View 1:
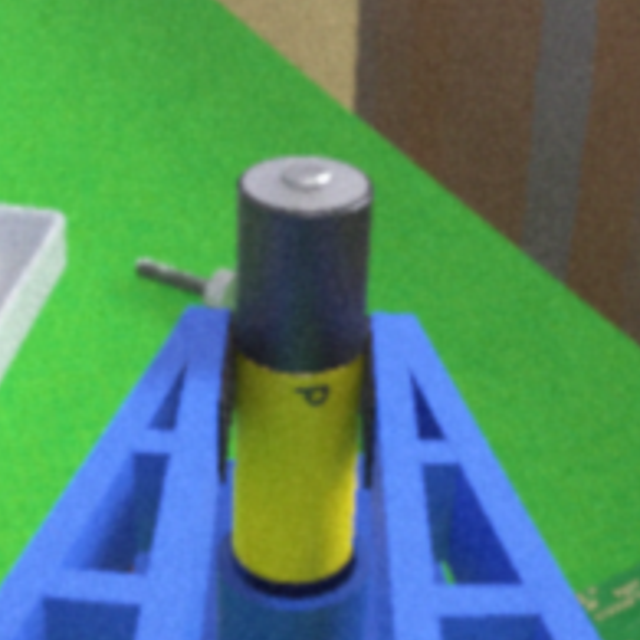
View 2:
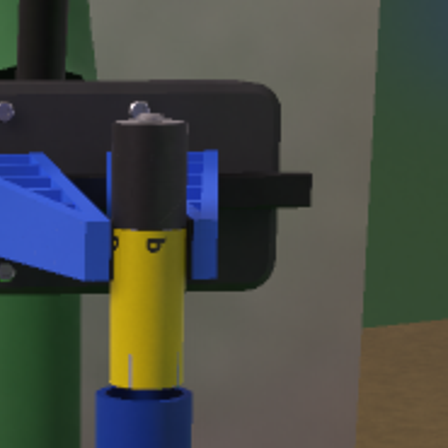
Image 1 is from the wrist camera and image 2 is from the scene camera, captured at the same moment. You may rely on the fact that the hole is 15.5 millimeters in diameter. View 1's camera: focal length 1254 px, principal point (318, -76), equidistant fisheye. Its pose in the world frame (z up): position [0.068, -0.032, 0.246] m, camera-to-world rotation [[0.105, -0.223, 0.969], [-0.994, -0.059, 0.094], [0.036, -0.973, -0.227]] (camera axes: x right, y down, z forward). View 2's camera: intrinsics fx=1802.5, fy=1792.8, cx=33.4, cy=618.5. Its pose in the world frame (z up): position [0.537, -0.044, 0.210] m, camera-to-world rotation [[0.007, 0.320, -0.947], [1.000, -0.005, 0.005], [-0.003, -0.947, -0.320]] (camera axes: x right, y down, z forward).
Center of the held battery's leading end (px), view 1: (292, 545)
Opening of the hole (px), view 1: (293, 558)
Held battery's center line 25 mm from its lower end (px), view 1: (298, 381)
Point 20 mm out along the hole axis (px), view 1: (298, 431)
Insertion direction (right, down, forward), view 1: [-0.04, 0.97, 0.23]
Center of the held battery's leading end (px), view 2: (145, 383)
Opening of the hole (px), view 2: (144, 392)
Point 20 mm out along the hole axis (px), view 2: (145, 291)
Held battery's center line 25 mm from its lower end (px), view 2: (148, 255)
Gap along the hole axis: 2 mm
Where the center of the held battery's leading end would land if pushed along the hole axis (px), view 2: (145, 393)
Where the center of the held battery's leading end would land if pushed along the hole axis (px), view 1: (291, 556)
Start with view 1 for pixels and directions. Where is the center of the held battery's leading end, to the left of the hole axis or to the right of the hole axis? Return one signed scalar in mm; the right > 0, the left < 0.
0
